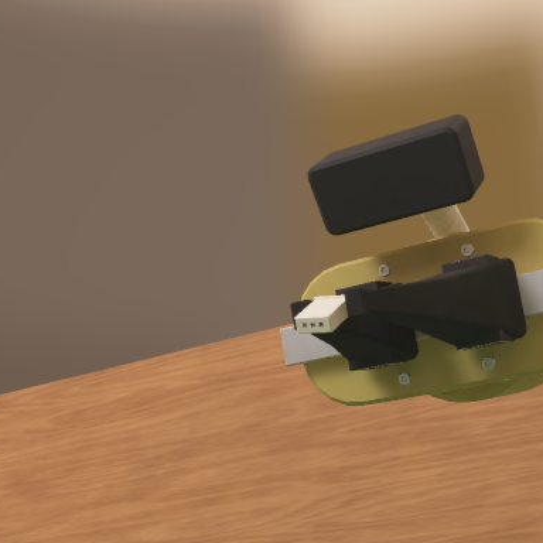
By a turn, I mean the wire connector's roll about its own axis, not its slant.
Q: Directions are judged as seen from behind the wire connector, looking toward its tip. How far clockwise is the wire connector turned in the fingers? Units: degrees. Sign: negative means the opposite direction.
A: -9
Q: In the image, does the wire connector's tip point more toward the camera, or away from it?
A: toward
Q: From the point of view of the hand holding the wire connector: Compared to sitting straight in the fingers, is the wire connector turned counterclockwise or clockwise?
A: counterclockwise
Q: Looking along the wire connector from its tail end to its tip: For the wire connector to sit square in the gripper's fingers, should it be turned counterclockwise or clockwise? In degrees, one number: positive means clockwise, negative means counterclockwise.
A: 9
